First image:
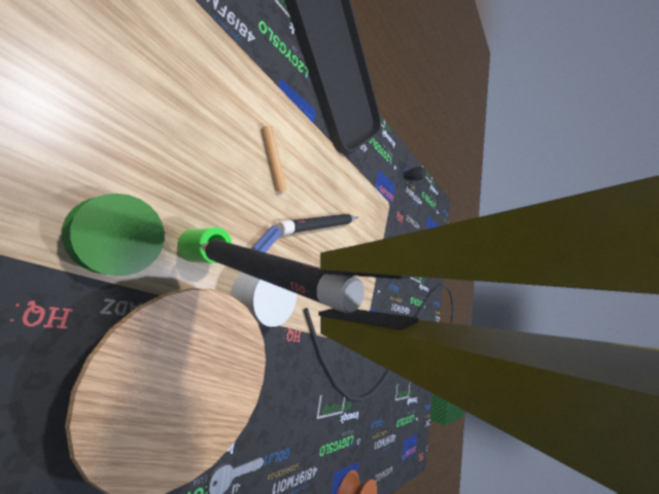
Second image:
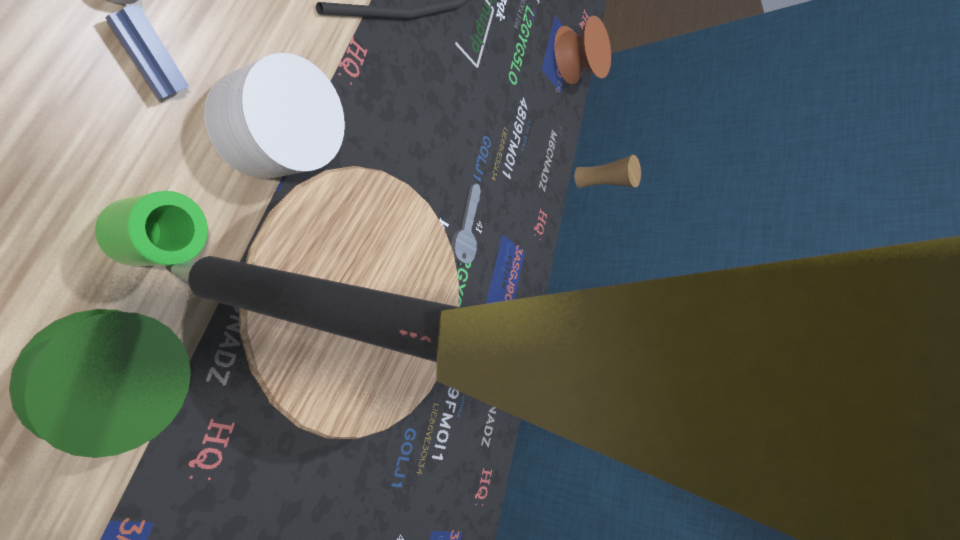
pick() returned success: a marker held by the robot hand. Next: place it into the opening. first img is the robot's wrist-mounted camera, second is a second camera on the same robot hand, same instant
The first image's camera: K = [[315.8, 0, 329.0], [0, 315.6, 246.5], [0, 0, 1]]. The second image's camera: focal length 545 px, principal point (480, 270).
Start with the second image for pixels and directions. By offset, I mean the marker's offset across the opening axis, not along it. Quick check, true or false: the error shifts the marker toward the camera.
True
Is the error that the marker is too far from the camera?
No
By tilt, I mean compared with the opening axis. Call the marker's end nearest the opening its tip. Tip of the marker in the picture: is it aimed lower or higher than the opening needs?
higher
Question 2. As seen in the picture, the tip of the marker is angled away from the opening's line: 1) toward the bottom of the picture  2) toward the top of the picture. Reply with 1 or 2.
2
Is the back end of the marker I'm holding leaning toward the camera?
No.
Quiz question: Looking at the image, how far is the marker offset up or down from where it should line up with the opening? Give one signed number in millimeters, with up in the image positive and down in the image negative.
-12.2 mm
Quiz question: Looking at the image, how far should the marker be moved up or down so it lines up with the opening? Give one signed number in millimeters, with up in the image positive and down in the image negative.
+12.2 mm
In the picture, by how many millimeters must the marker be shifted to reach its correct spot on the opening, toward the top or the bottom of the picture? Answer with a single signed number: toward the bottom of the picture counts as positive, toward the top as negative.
-12.2 mm
